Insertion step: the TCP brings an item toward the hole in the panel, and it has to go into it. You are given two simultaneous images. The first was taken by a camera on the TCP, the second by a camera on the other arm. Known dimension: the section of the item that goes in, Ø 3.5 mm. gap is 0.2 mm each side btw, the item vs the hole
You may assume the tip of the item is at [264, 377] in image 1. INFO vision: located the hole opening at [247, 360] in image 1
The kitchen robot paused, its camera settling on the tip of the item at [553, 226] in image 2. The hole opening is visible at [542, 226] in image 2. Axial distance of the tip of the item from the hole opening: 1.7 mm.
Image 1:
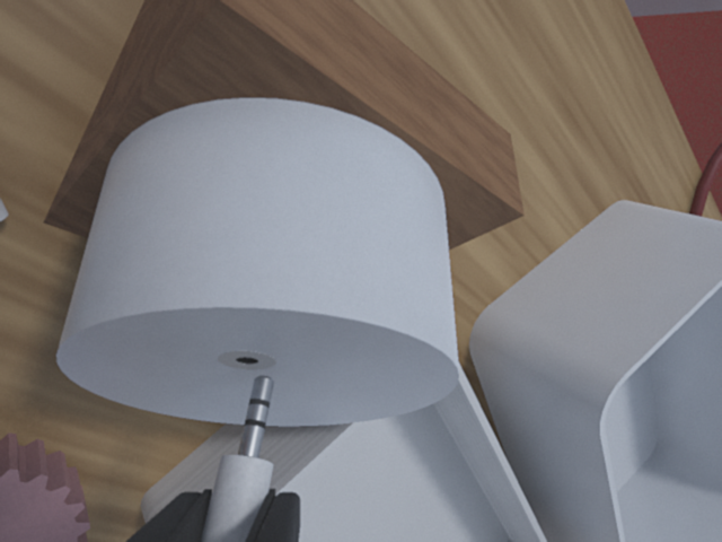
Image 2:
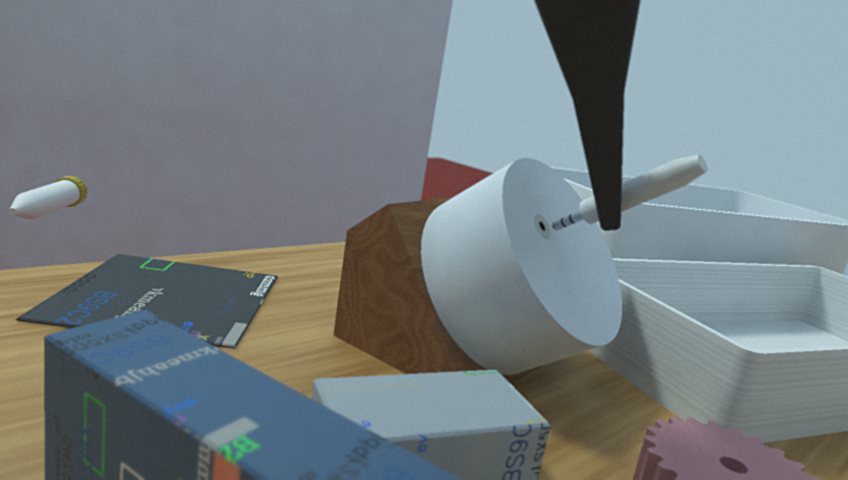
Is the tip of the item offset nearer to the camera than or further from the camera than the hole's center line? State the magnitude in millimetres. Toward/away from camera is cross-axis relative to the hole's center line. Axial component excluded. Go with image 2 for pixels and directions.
further, 4.6 mm
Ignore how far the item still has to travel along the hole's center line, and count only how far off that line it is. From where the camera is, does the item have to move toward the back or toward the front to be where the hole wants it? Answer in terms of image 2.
front
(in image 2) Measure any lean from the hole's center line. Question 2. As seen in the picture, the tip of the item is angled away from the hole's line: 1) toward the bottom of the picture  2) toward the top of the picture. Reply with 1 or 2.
2
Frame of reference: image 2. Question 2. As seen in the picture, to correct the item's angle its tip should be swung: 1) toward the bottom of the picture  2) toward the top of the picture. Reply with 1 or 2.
1
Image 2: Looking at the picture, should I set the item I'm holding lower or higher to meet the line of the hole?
higher
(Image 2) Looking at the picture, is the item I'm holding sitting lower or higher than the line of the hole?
lower
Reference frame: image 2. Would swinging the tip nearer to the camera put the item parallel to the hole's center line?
yes
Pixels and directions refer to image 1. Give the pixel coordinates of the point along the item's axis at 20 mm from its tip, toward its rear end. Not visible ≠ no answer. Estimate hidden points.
[238, 500]
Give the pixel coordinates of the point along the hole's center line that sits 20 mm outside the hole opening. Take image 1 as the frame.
[234, 487]
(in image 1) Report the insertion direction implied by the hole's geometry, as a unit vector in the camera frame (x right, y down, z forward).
[0.00, -0.88, 0.47]
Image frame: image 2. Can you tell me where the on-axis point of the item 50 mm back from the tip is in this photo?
[689, 168]
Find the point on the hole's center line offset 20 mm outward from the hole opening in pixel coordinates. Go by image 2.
[592, 201]
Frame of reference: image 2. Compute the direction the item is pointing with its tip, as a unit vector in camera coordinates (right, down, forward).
[-0.65, 0.33, 0.68]
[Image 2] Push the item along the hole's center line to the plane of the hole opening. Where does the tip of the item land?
[550, 228]
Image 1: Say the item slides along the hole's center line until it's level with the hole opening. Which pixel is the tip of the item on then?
[265, 368]
